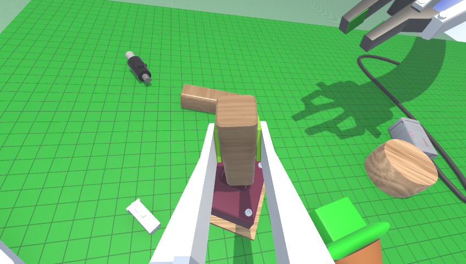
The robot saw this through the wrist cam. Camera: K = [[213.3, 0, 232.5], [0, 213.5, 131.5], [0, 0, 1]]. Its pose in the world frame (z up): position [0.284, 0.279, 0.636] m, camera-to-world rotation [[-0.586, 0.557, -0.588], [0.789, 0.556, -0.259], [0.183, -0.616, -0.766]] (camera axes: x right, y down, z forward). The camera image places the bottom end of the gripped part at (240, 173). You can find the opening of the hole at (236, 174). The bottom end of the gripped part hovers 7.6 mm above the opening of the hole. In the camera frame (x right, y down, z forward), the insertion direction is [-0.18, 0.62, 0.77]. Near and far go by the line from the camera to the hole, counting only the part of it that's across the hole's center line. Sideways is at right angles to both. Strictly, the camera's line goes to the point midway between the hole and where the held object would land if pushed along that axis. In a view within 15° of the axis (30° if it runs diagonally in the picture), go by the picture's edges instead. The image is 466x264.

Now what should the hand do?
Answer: Swing the gripped part's top 11 degrees right and 8 degrees away from the camera, pivoting on its tip. Turn it 18 degrees clockwise, as seen from its top. Shift the gripped part 2.2 mm left and 2.3 mm away from the camera. Then slide it straight in.
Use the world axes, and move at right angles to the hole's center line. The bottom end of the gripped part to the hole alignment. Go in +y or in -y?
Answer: -y
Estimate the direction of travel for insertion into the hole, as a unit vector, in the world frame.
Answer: [0.00, 0.00, -1.00]
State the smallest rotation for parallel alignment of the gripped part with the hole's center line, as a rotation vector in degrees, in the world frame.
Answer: [-9, -11, 0]
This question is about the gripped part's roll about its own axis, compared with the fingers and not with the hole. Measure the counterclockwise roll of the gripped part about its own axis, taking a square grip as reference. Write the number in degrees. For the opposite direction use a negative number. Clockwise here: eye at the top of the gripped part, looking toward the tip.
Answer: 0
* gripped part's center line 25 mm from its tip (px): (239, 156)
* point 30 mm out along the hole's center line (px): (245, 153)
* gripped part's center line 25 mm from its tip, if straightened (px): (248, 155)
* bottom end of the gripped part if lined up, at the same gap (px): (238, 169)
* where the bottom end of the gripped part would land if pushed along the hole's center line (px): (237, 177)
